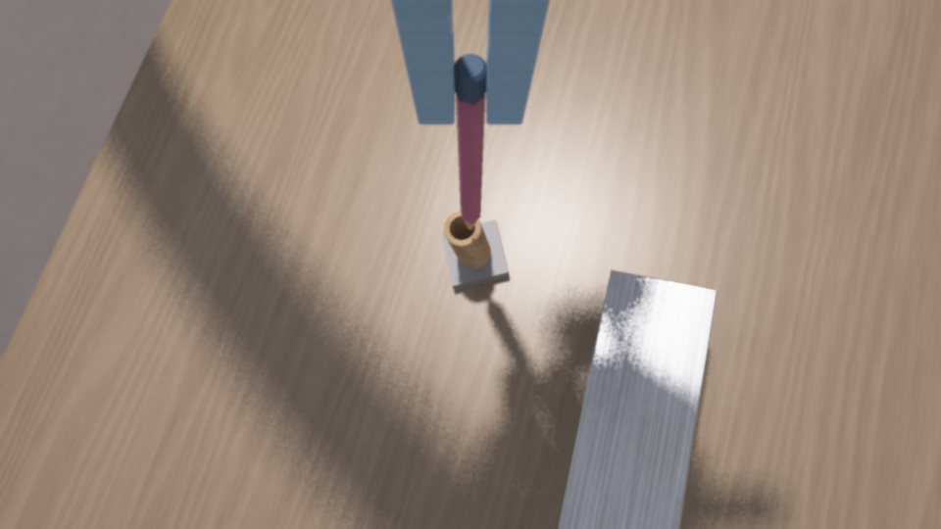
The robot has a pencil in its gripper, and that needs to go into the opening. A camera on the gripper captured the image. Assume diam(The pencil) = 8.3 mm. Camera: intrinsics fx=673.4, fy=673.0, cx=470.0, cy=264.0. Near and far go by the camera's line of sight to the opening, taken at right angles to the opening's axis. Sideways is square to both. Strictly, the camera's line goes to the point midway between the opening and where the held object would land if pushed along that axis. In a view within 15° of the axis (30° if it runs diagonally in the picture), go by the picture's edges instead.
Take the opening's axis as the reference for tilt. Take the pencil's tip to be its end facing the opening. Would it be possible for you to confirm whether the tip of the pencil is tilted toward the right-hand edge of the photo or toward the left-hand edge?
It is tilted toward the left-hand edge.
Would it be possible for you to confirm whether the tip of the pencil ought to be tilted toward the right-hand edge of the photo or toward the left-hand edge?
It ought to be tilted toward the right-hand edge.
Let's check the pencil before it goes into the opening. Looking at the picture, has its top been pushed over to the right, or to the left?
Right
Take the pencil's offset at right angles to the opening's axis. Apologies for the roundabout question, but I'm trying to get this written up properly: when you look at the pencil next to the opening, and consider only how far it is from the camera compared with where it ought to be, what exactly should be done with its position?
Move it farther from the camera
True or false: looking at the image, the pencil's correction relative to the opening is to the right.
False
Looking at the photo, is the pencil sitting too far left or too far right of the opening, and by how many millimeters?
Too far right, 2.6 mm
